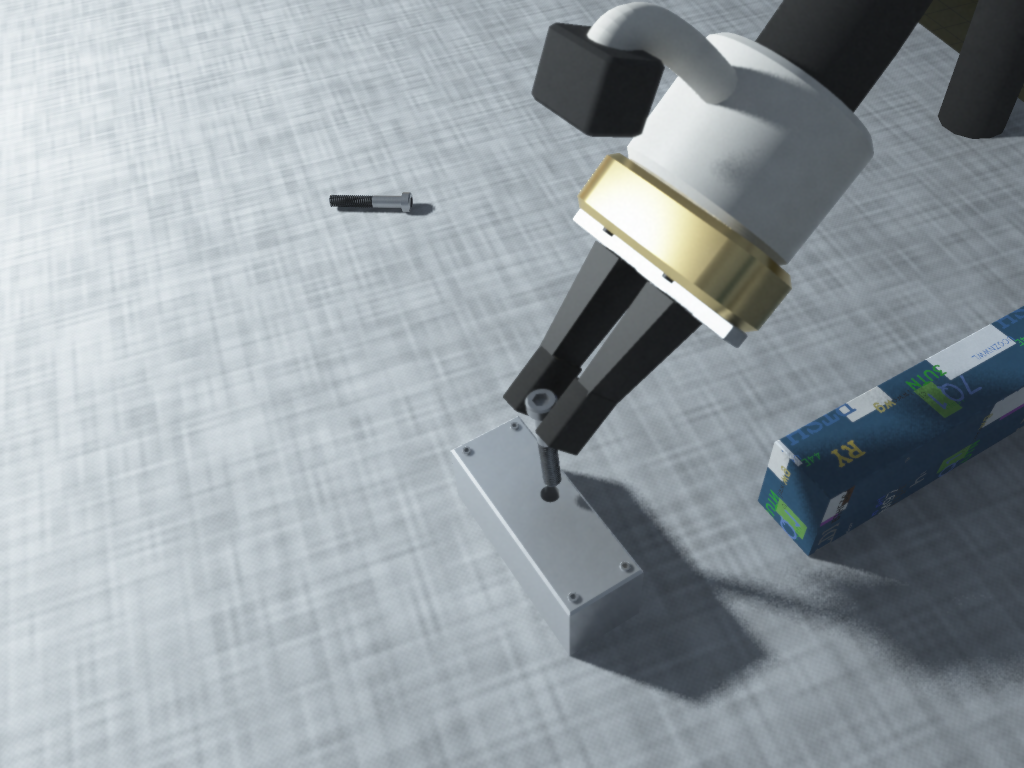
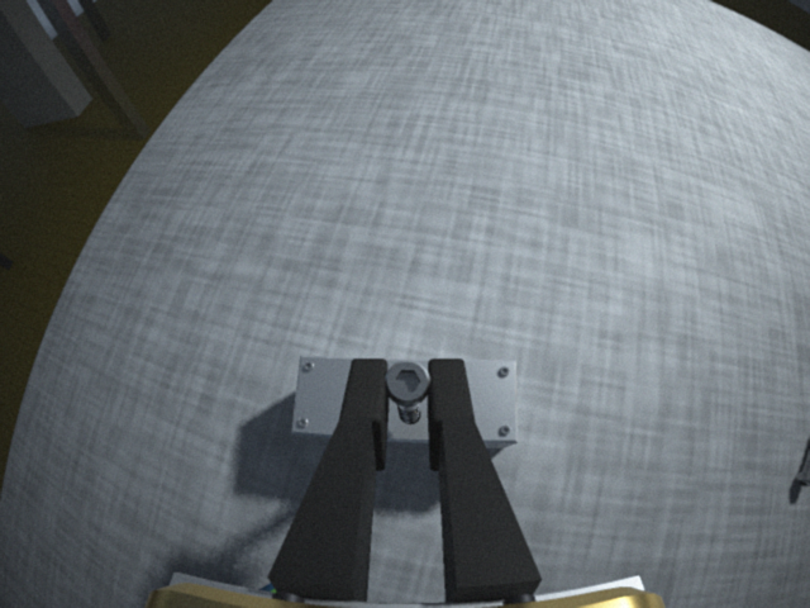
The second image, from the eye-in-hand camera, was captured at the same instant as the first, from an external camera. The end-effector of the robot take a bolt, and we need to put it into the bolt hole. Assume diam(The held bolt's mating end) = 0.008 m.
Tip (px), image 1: (552, 480)
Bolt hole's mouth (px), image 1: (550, 493)
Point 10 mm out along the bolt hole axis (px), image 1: (549, 480)
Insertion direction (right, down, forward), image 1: [0.05, 0.64, 0.76]
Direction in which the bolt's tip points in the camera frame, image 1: [0.11, 0.66, 0.74]
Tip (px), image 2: (408, 414)
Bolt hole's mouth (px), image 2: (410, 414)
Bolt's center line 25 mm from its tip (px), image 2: (408, 401)
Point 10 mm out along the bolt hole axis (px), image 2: (409, 411)
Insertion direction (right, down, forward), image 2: [0.06, 0.39, 0.92]
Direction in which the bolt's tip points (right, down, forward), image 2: [0.00, 0.43, 0.90]
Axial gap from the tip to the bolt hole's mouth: 10 mm
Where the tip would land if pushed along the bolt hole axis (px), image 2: (410, 417)
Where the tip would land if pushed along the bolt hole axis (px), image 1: (552, 492)
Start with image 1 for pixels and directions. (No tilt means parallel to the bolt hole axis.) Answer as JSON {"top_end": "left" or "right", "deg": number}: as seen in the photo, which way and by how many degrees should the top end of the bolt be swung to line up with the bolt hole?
{"top_end": "right", "deg": 4}
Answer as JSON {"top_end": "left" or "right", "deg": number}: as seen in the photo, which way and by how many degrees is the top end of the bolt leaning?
{"top_end": "left", "deg": 4}
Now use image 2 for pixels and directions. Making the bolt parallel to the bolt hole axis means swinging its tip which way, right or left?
Right
